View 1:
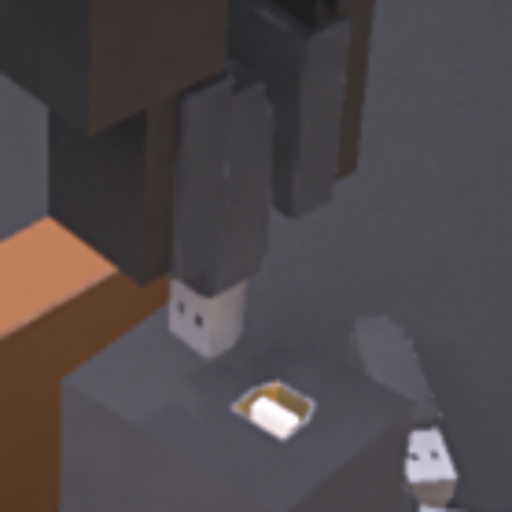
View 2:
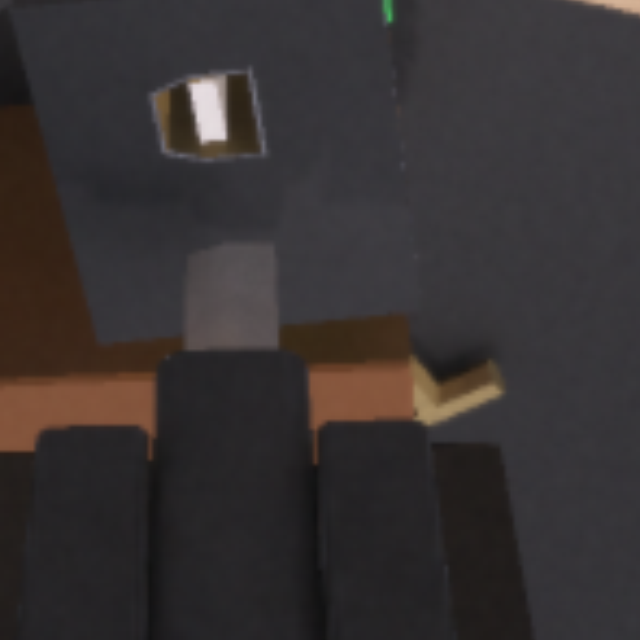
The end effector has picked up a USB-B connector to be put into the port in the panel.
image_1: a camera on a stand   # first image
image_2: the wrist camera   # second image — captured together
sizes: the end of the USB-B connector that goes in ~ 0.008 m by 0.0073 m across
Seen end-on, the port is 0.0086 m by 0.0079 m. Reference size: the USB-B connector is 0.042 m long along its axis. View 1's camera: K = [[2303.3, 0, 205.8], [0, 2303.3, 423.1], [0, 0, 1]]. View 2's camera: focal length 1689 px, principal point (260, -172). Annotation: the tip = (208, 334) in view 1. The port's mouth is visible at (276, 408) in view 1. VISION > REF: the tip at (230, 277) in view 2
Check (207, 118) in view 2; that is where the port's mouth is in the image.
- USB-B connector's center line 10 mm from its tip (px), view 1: (211, 278)
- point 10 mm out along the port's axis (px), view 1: (282, 352)
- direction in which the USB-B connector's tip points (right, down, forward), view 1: [-0.04, 0.72, 0.69]
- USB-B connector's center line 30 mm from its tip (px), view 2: (235, 605)
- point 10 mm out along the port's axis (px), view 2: (205, 204)
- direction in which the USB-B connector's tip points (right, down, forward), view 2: [-0.03, -0.52, 0.85]
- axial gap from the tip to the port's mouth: 6.0 mm
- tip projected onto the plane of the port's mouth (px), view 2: (231, 225)
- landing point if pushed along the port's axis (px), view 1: (206, 367)
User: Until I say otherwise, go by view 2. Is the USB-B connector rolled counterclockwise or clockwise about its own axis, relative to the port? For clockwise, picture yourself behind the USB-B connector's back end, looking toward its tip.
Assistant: clockwise
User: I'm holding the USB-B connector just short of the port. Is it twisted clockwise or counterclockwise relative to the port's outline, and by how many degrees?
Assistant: Clockwise, 8 degrees.
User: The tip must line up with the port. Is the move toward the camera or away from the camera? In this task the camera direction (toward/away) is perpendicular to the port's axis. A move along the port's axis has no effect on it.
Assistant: toward
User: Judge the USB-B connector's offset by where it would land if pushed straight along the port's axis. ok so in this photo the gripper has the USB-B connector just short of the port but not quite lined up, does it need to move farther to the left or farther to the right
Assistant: farther to the left
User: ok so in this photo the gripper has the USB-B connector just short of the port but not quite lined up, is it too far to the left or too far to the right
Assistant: too far to the right
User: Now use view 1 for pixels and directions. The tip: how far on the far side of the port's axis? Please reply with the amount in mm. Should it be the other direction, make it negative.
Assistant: 7.0
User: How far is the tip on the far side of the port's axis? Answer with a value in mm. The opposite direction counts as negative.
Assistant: 7.0
